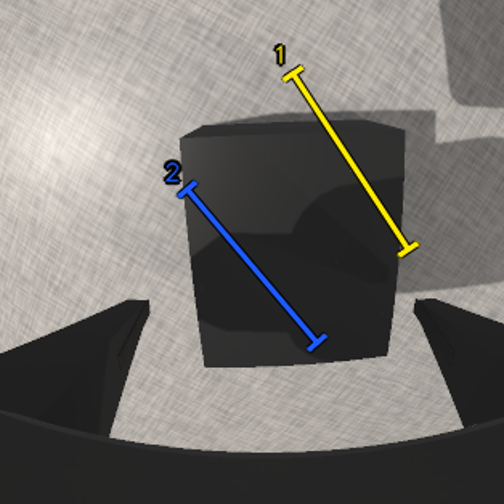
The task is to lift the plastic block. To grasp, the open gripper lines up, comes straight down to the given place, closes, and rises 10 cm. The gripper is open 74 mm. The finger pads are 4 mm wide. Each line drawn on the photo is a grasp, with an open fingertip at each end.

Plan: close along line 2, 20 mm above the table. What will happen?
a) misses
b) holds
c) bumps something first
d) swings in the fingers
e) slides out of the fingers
c
